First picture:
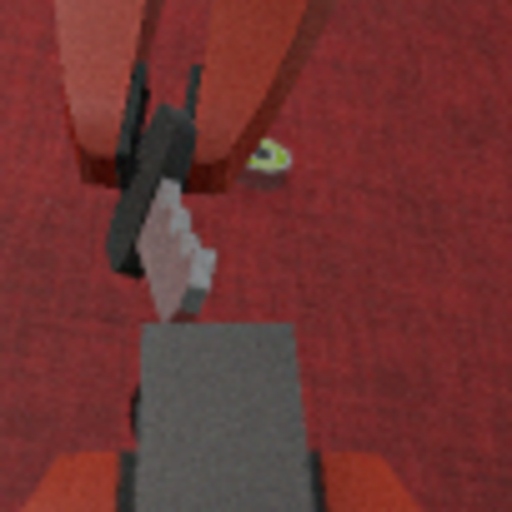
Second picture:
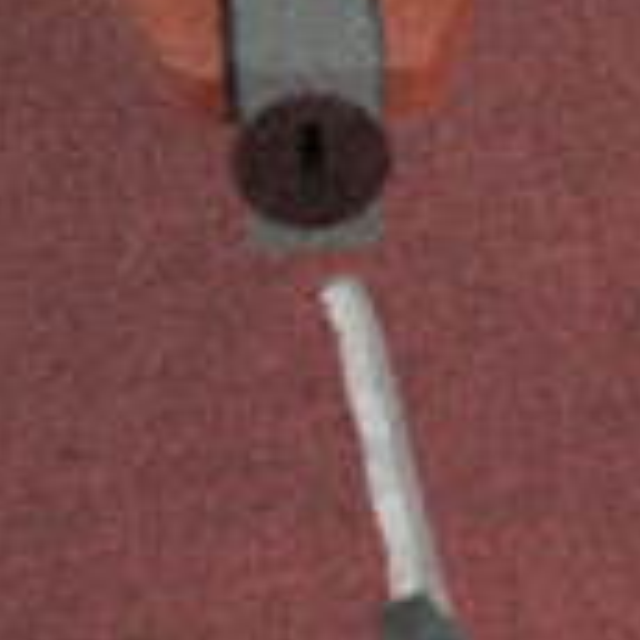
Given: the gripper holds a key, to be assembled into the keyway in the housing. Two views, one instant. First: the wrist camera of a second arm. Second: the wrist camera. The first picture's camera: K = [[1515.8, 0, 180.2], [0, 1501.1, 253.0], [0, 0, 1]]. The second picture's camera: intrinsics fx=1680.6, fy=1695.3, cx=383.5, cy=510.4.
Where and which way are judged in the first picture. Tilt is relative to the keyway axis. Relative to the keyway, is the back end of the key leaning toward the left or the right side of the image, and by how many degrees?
Toward the left side, 7 degrees
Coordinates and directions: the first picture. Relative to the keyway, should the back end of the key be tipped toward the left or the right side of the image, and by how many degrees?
Toward the right side, 7 degrees
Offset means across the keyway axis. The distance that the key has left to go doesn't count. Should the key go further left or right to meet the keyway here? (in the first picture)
right
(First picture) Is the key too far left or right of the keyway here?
left
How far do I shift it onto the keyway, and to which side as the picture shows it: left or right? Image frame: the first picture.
1.8 mm to the right
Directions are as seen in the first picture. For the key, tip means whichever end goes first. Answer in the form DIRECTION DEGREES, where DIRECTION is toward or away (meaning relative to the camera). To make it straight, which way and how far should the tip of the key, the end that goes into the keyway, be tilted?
away 15
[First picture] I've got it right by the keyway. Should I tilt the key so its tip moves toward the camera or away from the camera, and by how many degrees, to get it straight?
Tip away from the camera, 15°
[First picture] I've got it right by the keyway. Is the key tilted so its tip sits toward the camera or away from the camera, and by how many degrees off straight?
Tip toward the camera, 15°
